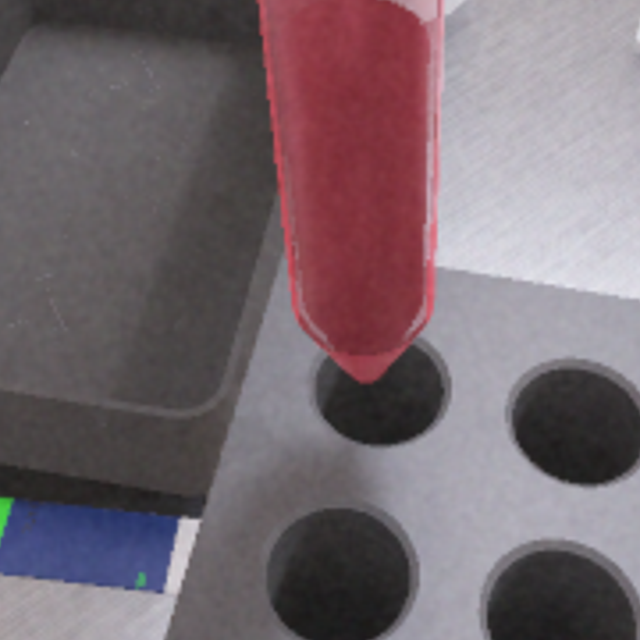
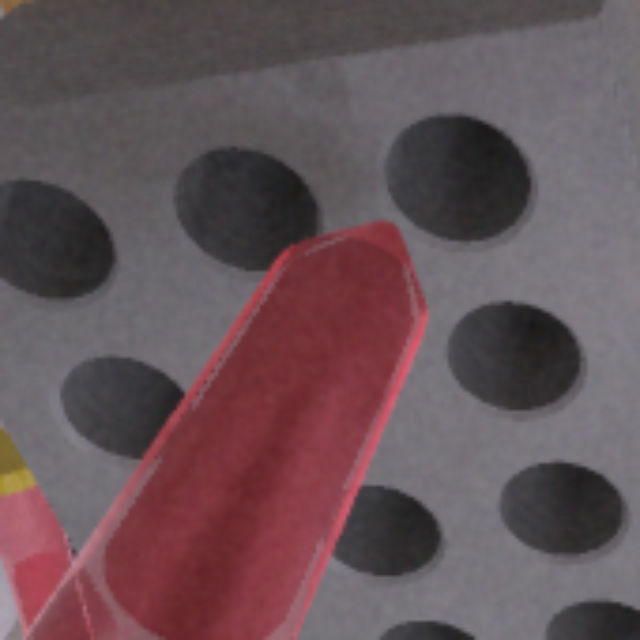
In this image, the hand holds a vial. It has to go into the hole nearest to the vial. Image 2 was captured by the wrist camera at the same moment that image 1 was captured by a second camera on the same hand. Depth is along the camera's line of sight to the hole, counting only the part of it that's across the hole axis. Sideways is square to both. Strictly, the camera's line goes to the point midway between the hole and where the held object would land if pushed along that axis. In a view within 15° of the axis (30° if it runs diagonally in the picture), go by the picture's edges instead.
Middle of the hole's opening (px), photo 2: [456, 184]
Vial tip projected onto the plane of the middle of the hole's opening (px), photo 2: [408, 183]
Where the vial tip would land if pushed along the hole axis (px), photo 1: [364, 418]
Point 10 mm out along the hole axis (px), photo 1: [380, 349]
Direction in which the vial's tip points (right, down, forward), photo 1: [0.04, 0.68, 0.73]

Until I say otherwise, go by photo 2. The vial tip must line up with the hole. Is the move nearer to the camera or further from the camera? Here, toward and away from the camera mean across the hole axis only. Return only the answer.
Nearer
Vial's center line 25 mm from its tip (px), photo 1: [361, 263]
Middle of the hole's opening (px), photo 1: [379, 384]

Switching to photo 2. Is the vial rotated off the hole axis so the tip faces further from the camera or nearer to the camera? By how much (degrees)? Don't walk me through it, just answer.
Further, 2.1 deg
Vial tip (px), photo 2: [383, 236]
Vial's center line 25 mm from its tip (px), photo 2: [327, 340]
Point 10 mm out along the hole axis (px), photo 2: [441, 219]
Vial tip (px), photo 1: [366, 368]
